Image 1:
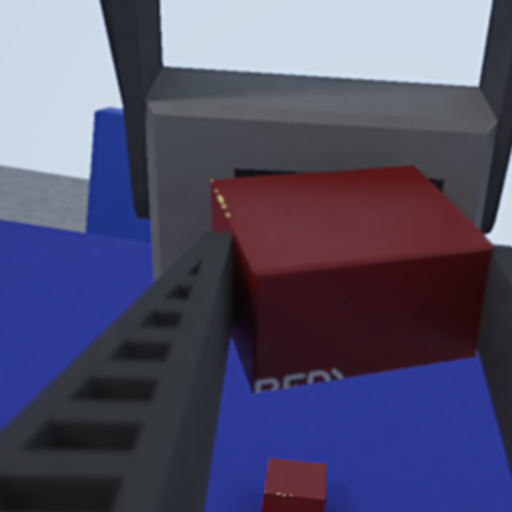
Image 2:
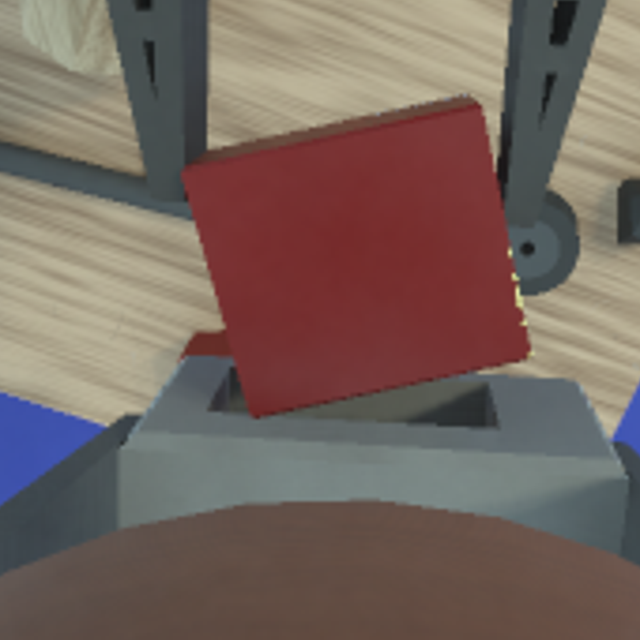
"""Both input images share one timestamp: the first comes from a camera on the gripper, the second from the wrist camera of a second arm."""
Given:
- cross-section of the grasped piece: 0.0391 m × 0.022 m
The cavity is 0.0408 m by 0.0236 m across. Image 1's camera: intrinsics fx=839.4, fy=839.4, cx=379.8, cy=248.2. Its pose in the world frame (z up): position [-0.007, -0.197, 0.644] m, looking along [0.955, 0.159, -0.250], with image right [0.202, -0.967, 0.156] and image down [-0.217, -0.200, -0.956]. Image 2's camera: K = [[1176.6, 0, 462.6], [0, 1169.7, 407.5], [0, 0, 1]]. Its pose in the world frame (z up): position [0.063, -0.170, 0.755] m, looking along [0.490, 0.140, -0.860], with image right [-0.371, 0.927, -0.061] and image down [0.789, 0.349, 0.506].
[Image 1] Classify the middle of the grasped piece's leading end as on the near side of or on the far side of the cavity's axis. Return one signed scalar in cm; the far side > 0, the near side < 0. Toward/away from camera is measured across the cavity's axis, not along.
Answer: -0.4
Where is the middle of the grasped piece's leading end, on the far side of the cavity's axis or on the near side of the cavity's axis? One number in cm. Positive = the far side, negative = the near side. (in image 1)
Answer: -0.4
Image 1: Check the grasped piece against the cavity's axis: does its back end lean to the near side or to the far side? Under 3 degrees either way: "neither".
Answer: neither
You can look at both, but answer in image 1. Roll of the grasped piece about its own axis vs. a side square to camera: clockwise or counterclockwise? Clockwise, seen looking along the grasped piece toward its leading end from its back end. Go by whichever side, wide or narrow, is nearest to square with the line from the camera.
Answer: Clockwise
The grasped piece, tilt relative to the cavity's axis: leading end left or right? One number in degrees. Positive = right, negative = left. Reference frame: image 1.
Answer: -16
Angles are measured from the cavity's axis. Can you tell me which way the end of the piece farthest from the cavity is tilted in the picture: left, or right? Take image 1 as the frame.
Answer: Right
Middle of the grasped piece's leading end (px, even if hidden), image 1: (313, 223)
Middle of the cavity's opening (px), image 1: (336, 228)
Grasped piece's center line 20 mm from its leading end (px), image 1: (346, 274)
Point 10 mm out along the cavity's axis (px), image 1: (337, 252)
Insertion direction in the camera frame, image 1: [-0.07, -0.48, 0.87]
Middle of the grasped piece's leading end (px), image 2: (392, 368)
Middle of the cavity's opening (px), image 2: (357, 396)
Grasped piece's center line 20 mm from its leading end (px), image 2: (359, 234)
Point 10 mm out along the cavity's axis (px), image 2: (361, 331)
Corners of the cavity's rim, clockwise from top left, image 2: (230, 366), (488, 382), (500, 429), (205, 411)
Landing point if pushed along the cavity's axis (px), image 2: (389, 405)
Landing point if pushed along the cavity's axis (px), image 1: (313, 210)
